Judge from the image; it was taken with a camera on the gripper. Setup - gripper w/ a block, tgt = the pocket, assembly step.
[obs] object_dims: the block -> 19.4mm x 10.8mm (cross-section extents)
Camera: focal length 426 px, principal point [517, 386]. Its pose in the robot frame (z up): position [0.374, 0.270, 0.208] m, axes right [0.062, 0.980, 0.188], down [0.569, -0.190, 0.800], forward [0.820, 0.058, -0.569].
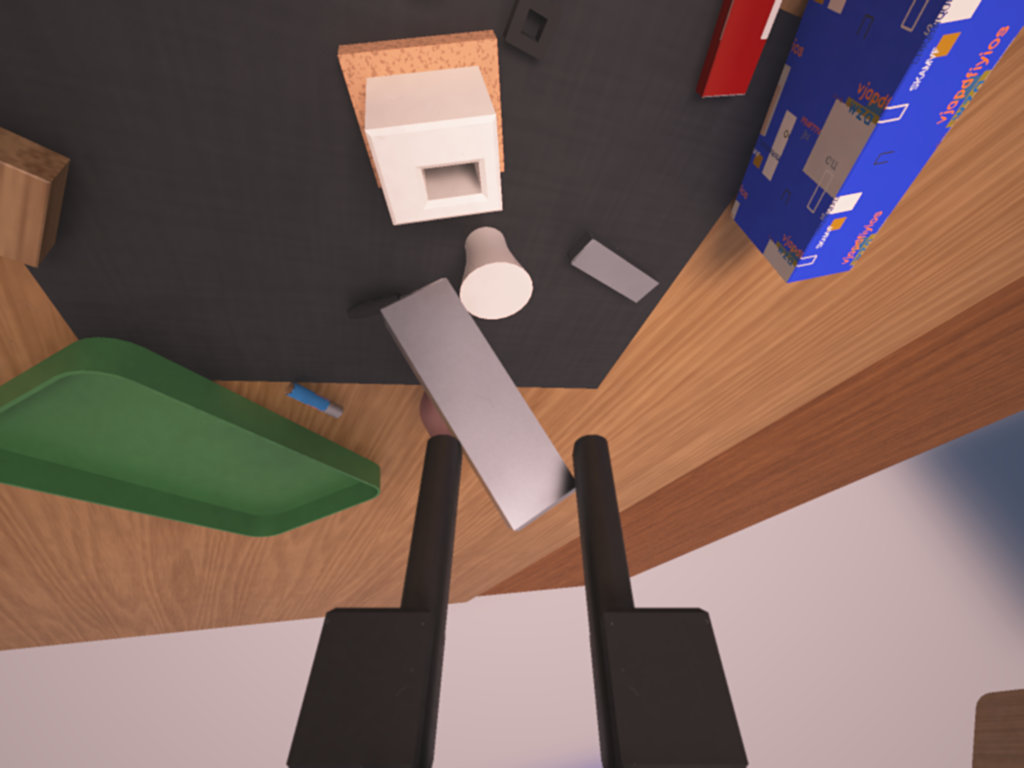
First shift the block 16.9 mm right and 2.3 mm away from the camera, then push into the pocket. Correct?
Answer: No. Swing the block's tail end 23° left and 24° toward the camera, pivoting on its leading end. Roll it 3° counterclockwise, as seen from its tail end. Then make that move, and push it straight in.
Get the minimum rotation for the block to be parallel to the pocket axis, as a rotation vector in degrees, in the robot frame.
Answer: [22, -24, 0]
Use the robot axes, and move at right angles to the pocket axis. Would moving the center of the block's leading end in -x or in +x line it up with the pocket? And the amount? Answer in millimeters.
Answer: +x, 3.9 mm
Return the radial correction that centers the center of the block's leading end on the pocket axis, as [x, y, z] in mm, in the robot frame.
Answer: [3.9, 16.6, 0.0]
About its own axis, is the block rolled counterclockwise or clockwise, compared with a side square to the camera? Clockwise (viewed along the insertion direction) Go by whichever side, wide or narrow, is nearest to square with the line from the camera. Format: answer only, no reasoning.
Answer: Clockwise
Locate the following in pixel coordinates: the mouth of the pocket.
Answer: [453, 184]
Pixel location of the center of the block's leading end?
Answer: [413, 299]
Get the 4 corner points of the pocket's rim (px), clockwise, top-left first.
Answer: [421, 171], [479, 164], [482, 196], [428, 203]
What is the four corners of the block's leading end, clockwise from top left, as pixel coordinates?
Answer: [382, 307], [441, 278], [442, 293], [386, 320]
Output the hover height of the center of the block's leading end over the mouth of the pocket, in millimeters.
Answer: 61.7 mm
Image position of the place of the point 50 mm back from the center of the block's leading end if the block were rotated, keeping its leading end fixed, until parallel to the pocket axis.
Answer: [425, 464]
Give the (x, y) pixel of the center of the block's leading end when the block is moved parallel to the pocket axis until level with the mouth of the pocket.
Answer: [405, 181]
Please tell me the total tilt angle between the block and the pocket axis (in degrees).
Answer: 33°
